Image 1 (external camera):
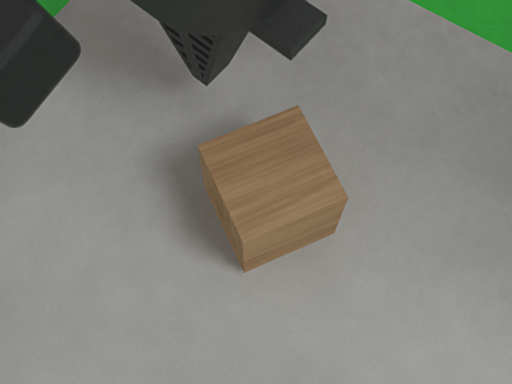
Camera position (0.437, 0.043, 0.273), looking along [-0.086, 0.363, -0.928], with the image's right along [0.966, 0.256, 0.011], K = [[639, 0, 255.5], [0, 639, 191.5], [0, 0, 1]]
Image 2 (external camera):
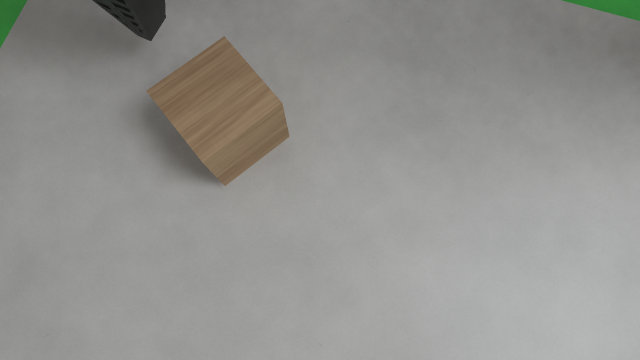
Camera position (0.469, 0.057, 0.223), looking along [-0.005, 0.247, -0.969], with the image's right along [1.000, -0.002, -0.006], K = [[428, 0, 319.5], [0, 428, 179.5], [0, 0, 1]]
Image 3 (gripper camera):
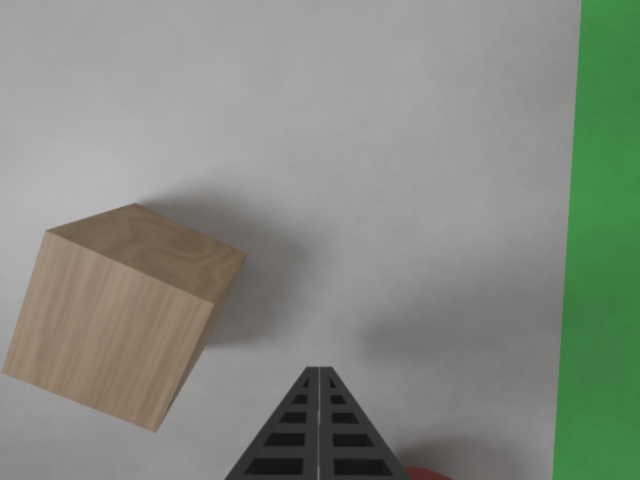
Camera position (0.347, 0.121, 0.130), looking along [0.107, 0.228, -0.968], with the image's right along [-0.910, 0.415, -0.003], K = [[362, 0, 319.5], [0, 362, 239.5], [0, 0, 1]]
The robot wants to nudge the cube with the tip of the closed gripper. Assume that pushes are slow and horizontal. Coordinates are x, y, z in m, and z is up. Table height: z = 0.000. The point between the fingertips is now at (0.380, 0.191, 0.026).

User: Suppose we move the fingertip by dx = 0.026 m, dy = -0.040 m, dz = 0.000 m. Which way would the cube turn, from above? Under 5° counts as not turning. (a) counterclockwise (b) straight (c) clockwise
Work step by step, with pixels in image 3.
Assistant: The push goes from (319, 386) to (189, 316).
In image 3, it goes mostly left.
The center of mass is at (144, 304). Projected to the push's height, it's at (138, 309).
The push's line passes above the center of mass.
Pushing left, above the center of mass, turns it counterclockwise.
Answer: a

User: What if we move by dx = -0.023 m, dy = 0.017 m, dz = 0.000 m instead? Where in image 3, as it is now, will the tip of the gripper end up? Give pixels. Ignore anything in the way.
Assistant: (403, 403)

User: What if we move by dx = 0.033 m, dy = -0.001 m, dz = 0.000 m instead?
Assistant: (228, 419)

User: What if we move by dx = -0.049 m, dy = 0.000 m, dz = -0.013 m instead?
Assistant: (446, 313)

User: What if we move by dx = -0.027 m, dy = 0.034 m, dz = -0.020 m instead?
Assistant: (415, 397)
